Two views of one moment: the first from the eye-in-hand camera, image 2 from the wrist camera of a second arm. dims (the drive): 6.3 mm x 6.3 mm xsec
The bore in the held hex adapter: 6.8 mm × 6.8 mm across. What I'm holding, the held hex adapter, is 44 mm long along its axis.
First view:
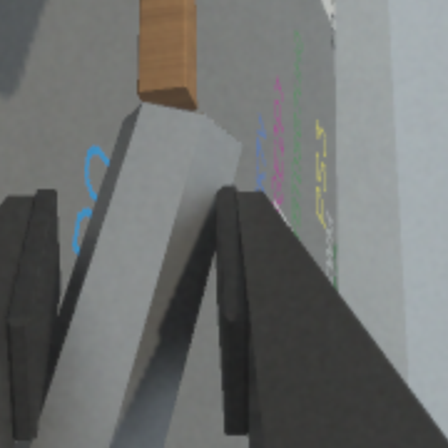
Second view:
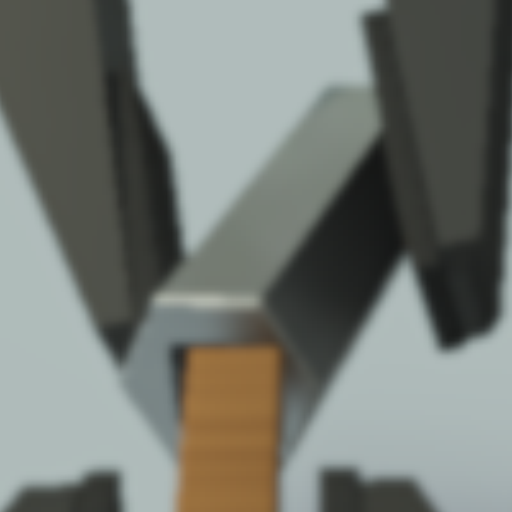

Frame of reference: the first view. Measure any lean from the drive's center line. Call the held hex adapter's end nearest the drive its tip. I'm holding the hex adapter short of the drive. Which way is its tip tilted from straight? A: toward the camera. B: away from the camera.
A
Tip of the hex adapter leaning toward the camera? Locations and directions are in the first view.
Yes
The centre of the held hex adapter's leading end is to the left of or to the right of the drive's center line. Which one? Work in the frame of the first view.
Right
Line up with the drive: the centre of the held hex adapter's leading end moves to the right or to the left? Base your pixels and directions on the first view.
Left
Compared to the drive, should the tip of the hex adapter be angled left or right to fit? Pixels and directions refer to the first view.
Left.
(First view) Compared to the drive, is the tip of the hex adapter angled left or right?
Right.
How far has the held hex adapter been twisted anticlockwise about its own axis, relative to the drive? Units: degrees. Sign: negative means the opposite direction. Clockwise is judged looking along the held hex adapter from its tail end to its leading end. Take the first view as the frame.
-6
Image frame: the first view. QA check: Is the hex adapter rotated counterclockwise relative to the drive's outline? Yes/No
No
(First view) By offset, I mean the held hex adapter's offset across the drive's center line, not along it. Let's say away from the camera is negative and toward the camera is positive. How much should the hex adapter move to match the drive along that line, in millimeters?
+1 mm
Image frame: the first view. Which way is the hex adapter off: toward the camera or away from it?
Away from the camera, 1 mm.
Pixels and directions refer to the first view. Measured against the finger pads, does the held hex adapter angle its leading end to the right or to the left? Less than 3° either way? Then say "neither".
Right
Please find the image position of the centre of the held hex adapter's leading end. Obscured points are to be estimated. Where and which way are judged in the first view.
[182, 130]
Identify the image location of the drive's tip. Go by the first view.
[167, 101]
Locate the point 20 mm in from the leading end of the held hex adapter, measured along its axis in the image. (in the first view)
[134, 292]
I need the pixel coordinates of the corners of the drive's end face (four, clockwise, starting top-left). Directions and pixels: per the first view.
[136, 92], [186, 86], [198, 110], [149, 116]
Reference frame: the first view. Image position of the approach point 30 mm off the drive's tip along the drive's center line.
[165, 355]
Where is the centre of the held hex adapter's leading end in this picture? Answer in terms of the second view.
[217, 387]
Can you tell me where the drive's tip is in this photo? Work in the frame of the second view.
[236, 389]
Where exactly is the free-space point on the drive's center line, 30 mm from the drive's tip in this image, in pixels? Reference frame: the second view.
[247, 210]
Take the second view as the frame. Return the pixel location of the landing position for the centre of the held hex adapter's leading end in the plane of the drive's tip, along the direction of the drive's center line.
[215, 411]
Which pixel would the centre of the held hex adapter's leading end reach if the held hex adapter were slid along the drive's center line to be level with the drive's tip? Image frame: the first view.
[182, 106]
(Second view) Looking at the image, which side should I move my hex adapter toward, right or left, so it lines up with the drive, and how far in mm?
Right, 1 mm
